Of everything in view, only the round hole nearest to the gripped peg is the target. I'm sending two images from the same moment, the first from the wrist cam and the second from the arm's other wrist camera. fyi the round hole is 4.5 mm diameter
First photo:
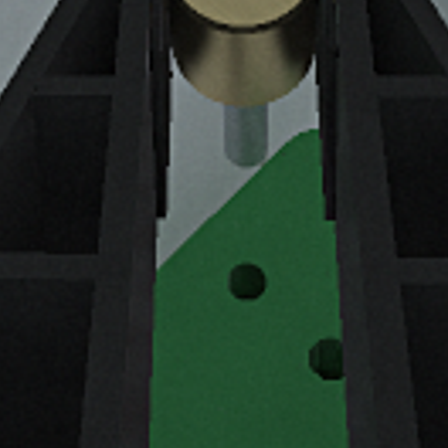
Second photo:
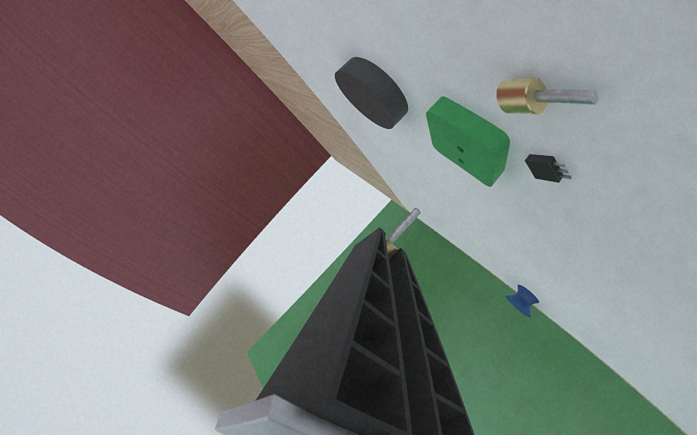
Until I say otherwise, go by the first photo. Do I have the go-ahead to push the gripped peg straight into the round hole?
Yes. It's lined up and straight, so push it straight in.
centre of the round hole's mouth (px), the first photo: x=246, y=281
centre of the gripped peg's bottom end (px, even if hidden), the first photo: x=245, y=150
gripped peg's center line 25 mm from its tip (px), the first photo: x=243, y=32
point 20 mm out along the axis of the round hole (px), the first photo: x=246, y=214
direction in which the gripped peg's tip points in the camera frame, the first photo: [0.09, 0.56, 0.83]
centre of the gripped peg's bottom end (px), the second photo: x=418, y=209
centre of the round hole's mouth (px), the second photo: x=461, y=161
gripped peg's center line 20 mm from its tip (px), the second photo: x=393, y=237
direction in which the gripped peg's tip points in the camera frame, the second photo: [0.68, -0.73, 0.01]
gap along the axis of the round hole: 36.7 mm
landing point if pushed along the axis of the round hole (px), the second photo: x=461, y=161
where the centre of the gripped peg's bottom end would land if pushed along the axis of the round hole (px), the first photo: x=247, y=282
